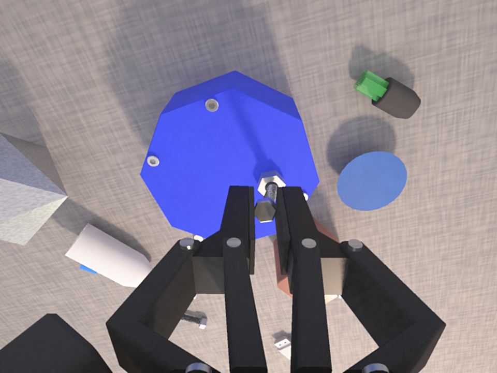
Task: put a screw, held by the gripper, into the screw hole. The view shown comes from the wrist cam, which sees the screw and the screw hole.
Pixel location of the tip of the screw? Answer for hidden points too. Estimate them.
(272, 189)
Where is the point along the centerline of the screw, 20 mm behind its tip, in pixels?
(268, 199)
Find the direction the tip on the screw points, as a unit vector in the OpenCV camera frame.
[0.15, -0.24, 0.96]
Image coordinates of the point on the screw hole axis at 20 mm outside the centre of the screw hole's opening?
(274, 208)
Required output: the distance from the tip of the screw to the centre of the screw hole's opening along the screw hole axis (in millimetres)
3.1
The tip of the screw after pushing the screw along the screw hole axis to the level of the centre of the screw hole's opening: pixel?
(272, 186)
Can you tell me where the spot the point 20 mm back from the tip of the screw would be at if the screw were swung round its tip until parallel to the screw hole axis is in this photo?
(275, 211)
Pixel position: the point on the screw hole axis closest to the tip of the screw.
(271, 190)
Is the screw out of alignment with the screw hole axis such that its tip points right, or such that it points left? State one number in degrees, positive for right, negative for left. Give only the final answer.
7
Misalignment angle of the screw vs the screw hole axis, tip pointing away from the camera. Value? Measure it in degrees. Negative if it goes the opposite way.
18
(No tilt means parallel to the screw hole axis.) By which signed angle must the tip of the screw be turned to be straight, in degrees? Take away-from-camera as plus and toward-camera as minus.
-18°
